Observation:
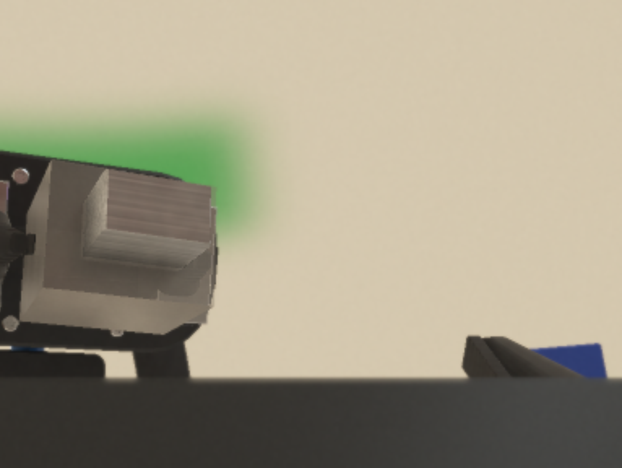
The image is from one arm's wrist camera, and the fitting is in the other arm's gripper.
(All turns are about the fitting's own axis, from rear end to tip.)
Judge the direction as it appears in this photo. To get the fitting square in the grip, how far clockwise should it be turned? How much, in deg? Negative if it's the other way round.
-2
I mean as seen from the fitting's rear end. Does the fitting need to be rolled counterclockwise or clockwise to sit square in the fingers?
Clockwise
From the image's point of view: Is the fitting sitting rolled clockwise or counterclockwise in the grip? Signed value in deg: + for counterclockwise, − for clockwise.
-2
